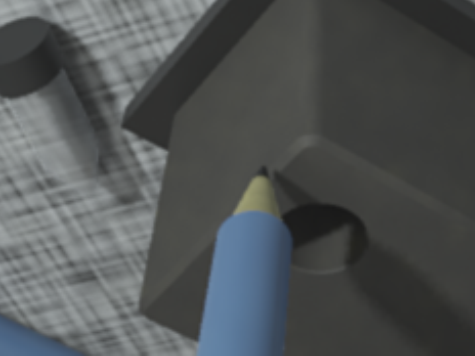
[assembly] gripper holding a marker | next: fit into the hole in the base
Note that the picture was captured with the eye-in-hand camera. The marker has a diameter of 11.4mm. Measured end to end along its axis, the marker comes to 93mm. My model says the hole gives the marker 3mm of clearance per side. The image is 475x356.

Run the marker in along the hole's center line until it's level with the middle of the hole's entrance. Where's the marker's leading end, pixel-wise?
(263,162)
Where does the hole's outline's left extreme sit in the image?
(271,237)
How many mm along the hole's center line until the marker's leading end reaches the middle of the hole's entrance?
1.3 mm
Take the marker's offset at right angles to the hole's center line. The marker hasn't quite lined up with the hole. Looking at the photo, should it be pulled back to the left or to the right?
It should be pulled back to the right.
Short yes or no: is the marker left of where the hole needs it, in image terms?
Yes
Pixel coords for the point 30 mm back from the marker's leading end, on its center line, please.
(247,299)
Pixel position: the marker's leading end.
(263,168)
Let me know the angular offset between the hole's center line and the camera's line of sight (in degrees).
49 deg
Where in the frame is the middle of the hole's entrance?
(319,239)
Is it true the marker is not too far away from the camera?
Yes
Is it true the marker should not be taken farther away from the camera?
No
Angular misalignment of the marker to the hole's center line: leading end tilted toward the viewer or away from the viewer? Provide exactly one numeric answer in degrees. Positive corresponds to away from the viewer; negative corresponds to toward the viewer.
9
